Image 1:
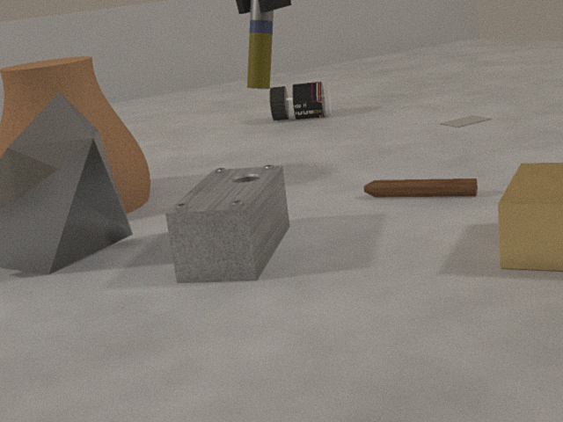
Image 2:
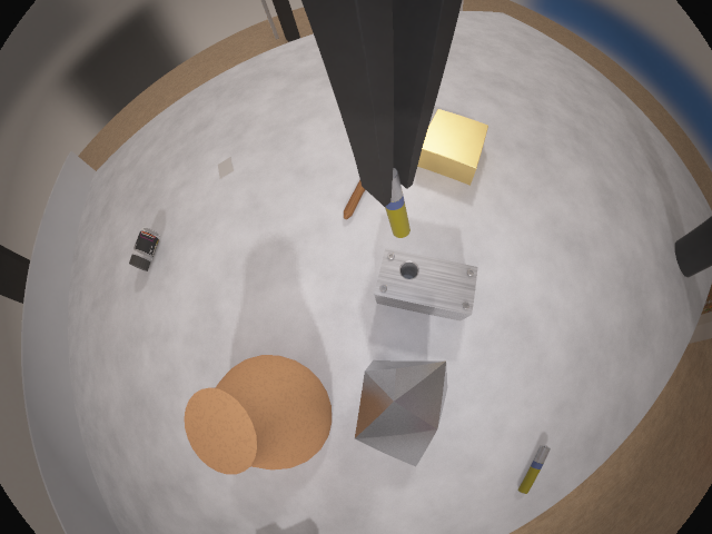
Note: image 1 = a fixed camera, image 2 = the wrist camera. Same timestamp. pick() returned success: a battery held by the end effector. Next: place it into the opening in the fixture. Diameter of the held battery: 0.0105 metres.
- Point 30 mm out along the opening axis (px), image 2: (412, 253)
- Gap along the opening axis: 39.5 mm
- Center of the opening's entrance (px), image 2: (409, 270)
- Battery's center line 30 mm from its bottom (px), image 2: (392, 194)

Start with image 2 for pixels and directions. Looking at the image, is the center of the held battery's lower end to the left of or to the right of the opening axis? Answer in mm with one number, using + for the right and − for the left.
-7.5

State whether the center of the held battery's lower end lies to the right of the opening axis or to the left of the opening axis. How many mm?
Left, 7.5 mm

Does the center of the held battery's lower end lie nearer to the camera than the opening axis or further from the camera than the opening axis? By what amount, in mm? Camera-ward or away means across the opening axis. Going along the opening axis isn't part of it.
Further, 9.5 mm

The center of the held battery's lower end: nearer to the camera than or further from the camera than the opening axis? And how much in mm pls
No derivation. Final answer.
Further, 9.5 mm
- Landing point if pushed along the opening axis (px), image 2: (400, 256)

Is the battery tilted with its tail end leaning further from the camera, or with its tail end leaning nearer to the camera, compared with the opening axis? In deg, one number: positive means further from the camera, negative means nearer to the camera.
9

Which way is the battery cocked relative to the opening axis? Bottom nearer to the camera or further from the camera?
Nearer

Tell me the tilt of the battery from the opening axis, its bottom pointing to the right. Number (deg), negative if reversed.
10

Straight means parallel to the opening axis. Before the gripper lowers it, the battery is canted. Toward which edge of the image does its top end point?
Left
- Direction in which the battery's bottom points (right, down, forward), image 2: [0.29, 0.48, 0.83]
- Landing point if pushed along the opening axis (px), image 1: (268, 172)
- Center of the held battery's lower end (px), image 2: (401, 231)
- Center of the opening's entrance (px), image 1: (246, 178)
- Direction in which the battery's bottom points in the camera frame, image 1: [-0.05, 0.99, 0.13]
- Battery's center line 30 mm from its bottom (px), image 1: (261, 21)
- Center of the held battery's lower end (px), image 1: (258, 88)

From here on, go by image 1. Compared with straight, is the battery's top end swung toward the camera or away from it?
The top end is swung away from the camera.

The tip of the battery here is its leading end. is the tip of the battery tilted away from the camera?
no
